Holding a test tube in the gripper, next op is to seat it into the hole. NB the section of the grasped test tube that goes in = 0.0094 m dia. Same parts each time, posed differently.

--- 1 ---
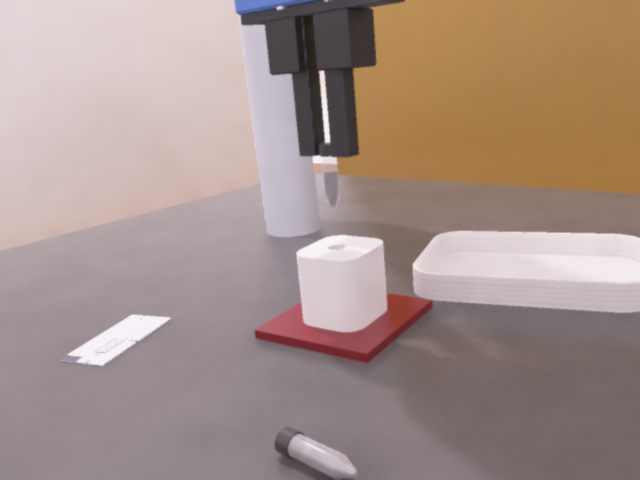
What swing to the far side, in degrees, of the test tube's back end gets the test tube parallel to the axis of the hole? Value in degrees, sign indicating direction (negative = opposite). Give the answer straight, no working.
0

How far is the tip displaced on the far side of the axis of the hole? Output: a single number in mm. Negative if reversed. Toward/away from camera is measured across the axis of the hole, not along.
0.0

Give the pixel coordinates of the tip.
(333, 208)

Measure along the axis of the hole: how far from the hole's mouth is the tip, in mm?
23.9 mm

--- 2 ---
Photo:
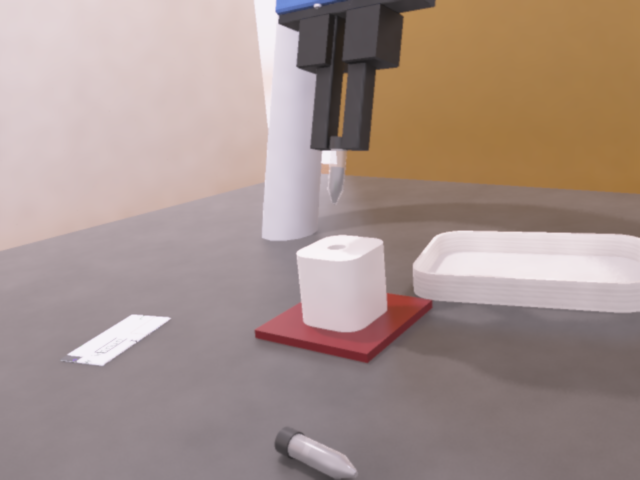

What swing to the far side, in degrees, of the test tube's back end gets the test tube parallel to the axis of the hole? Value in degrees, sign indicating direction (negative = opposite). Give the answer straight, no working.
-13

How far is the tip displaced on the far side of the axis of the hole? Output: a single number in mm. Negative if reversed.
-3.1

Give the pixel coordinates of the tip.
(334, 204)

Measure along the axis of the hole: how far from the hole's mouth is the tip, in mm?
27.3 mm

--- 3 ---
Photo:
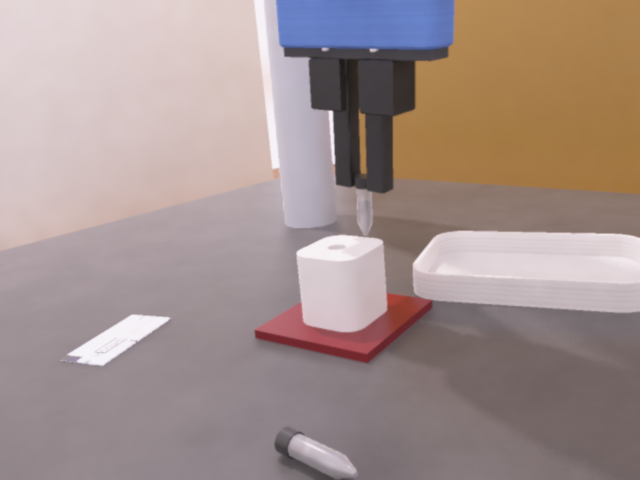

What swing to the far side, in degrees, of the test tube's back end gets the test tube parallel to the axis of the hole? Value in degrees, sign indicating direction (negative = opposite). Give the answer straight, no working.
6

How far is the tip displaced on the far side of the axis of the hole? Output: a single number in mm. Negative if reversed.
21.9

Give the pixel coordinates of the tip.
(365, 234)

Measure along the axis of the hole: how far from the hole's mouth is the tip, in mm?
0.3 mm

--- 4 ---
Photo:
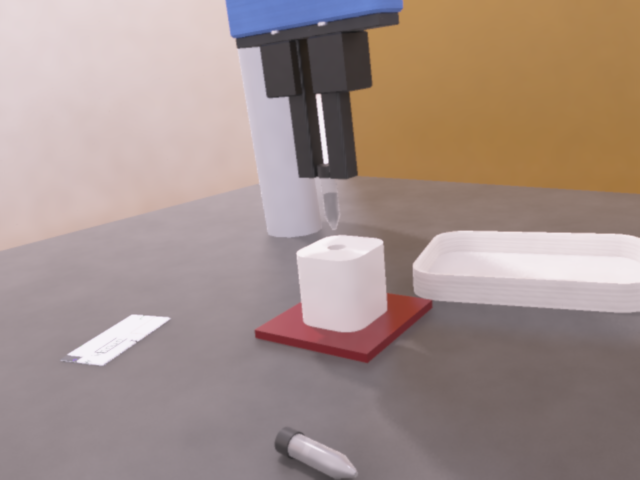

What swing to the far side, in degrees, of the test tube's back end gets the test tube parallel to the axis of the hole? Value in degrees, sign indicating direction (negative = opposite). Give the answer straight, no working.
0

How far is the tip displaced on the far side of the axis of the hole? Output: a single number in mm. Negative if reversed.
-3.0

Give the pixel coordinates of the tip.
(334, 229)

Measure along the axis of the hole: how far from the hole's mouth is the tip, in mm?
12.0 mm

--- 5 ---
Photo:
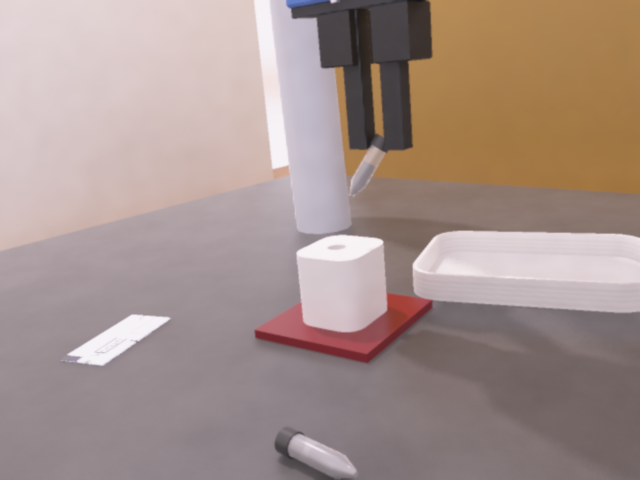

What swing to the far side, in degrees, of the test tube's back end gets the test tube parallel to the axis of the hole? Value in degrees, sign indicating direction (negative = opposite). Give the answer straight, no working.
-2

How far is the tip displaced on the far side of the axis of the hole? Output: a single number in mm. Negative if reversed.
1.5

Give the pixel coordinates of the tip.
(351, 195)

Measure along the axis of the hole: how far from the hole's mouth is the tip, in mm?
30.5 mm

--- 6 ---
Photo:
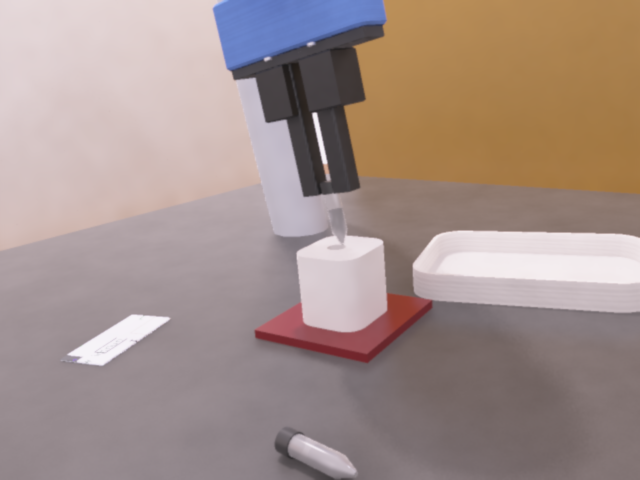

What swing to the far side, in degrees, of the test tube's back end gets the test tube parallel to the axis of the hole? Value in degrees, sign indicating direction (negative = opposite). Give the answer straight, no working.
-5

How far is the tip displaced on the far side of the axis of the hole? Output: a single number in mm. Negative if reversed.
-2.0

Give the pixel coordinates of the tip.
(342, 244)

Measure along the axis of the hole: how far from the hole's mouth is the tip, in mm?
2.0 mm

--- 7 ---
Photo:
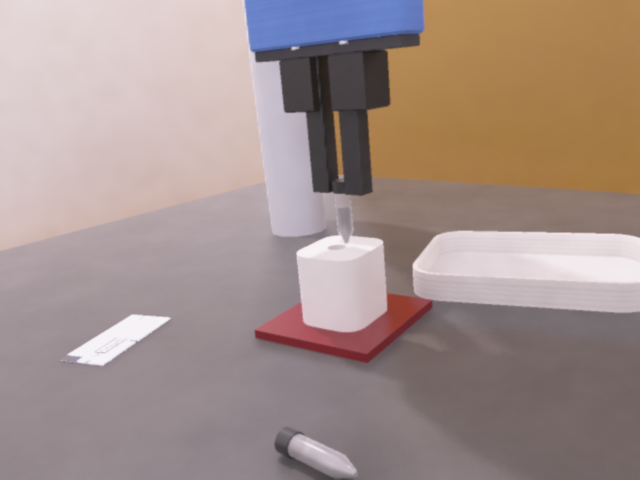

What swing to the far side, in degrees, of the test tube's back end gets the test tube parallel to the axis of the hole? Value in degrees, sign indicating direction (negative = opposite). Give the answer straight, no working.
0

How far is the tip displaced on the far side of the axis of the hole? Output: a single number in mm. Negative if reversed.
-2.4

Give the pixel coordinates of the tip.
(346, 244)

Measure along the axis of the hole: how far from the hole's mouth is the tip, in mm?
2.1 mm

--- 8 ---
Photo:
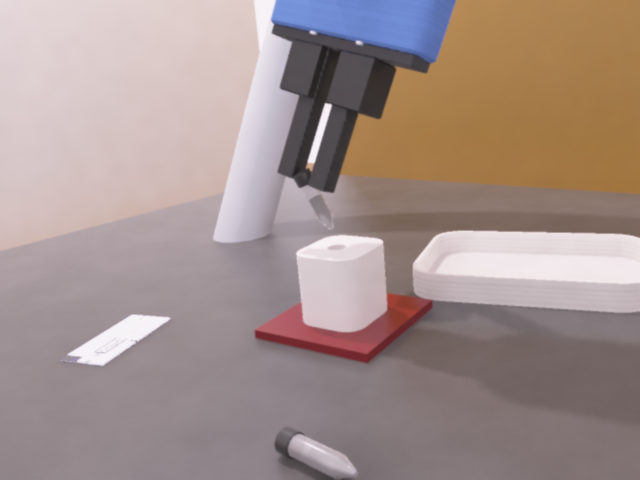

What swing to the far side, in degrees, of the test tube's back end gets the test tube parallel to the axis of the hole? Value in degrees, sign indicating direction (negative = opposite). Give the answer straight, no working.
4

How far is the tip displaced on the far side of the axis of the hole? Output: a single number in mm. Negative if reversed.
3.5

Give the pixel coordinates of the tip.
(331, 228)

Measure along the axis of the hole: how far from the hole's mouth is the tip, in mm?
11.0 mm
